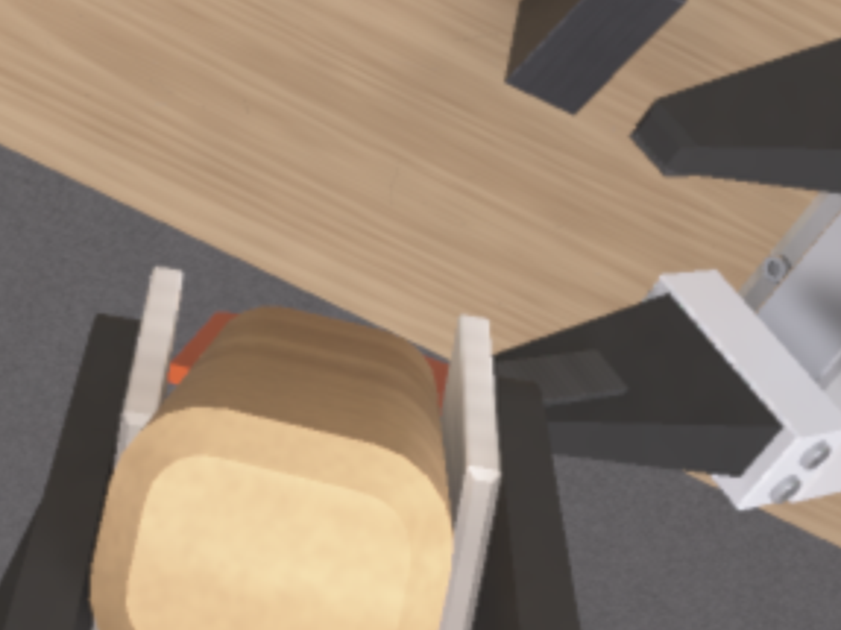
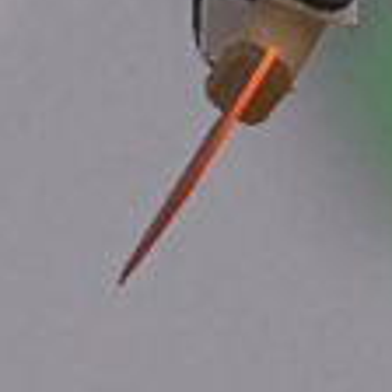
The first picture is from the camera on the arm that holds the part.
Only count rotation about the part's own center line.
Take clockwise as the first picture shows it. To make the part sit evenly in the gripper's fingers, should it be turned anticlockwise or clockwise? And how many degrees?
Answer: 4° anticlockwise

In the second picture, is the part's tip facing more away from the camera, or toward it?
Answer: Toward
